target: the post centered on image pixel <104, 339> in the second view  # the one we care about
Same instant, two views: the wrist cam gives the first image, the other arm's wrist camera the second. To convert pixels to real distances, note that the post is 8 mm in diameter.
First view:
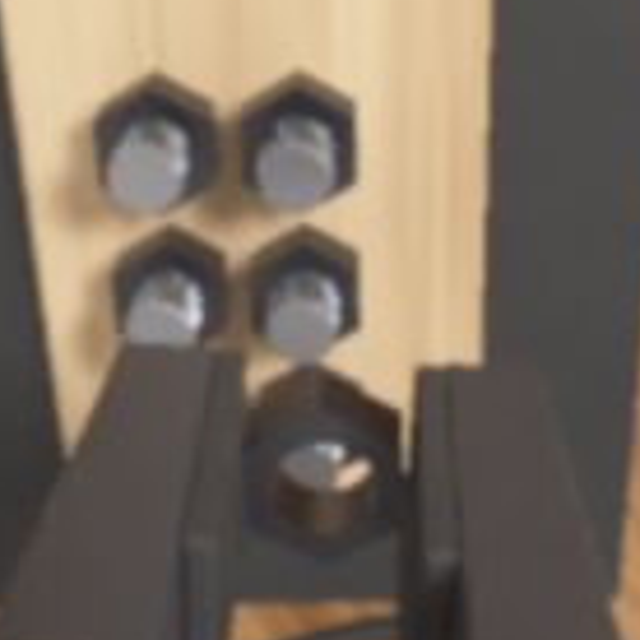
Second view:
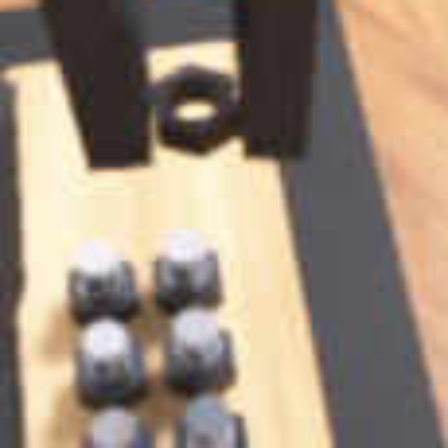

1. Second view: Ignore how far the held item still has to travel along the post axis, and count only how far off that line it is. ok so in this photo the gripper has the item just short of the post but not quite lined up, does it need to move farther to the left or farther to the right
farther to the left
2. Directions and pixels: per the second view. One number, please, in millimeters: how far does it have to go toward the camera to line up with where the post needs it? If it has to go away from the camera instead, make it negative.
+9.5 mm
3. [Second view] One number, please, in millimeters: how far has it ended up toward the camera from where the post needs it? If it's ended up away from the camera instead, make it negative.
-9.5 mm
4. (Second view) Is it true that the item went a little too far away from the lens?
Yes
